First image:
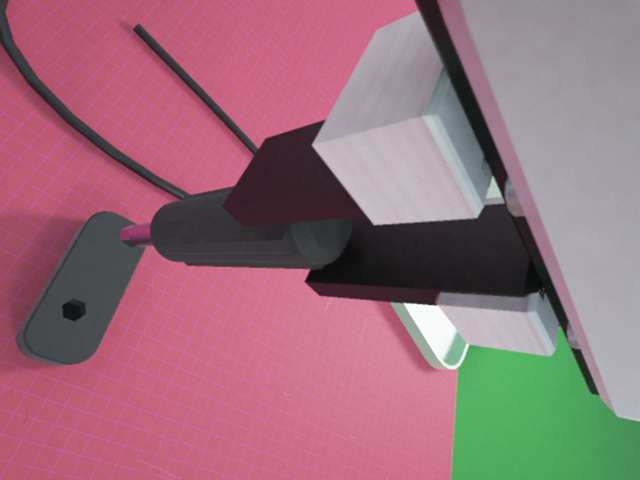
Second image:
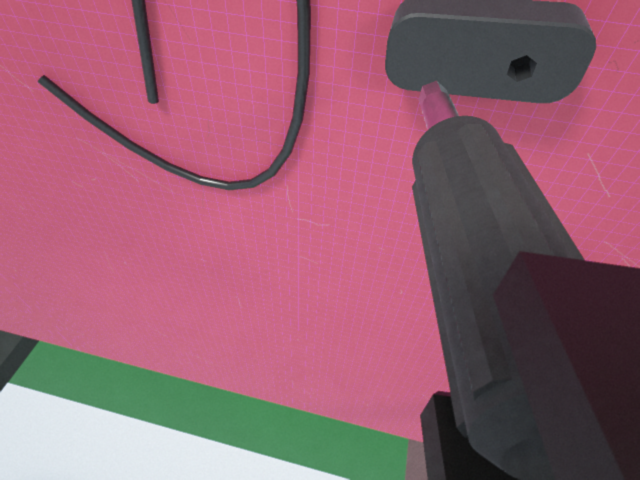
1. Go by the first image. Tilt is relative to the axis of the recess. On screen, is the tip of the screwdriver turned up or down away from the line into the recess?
up

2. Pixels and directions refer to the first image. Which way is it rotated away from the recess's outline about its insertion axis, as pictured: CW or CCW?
CW

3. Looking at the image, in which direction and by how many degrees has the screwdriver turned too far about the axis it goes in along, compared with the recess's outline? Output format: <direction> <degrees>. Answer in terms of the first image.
clockwise 6.8

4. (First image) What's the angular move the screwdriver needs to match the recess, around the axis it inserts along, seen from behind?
6.8 degrees counterclockwise

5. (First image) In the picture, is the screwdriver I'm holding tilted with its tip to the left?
Yes

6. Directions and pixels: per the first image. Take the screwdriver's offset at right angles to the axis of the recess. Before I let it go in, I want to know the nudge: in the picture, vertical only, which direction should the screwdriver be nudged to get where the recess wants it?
Down

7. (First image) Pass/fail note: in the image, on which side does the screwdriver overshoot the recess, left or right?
Right
